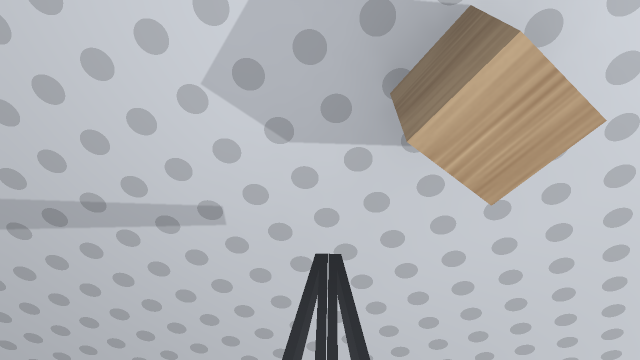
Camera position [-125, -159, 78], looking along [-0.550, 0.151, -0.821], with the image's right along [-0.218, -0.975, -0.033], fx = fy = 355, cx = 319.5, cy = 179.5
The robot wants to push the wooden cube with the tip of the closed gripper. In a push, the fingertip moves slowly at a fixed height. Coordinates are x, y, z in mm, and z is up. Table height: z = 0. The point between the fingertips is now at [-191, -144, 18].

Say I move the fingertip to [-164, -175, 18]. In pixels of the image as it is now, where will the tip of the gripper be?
[455, 150]

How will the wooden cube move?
It slides along with almost no turn.

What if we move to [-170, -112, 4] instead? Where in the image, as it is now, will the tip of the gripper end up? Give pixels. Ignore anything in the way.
[194, 185]
